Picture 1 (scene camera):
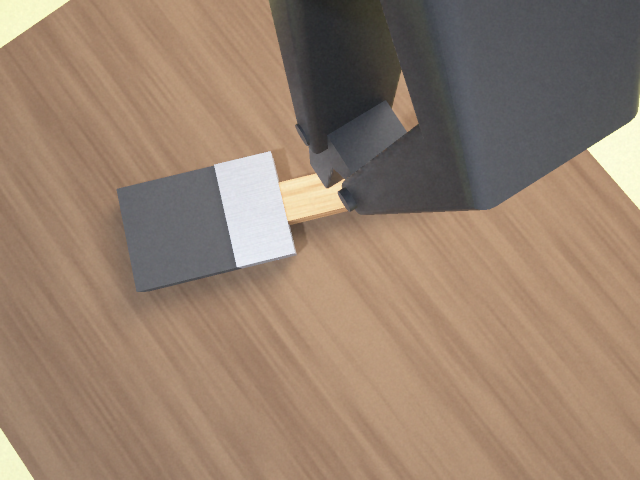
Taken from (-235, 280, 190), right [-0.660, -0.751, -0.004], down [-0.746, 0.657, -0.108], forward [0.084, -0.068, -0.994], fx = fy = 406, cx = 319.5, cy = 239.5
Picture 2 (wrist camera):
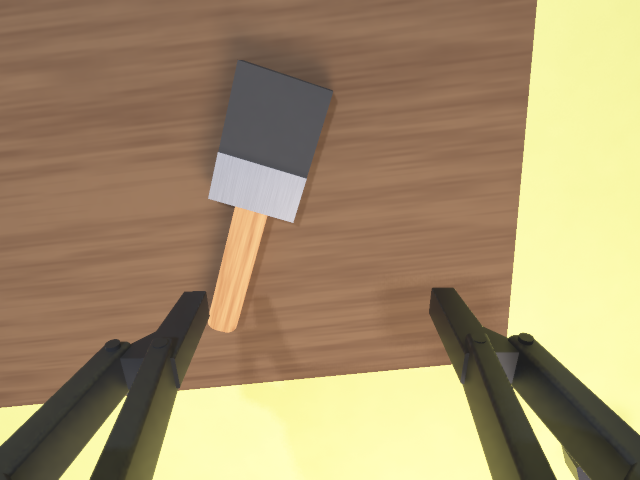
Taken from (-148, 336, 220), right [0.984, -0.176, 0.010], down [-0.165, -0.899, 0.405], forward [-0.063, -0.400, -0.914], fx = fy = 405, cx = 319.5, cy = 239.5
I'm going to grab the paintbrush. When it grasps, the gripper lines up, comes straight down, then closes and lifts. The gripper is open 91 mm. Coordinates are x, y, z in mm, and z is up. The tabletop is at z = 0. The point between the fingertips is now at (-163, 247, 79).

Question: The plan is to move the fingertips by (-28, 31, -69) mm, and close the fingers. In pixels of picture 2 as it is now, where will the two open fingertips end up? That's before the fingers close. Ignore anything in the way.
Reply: (173, 193) and (341, 191)

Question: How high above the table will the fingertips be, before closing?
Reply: 10 mm

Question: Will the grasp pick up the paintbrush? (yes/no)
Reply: yes
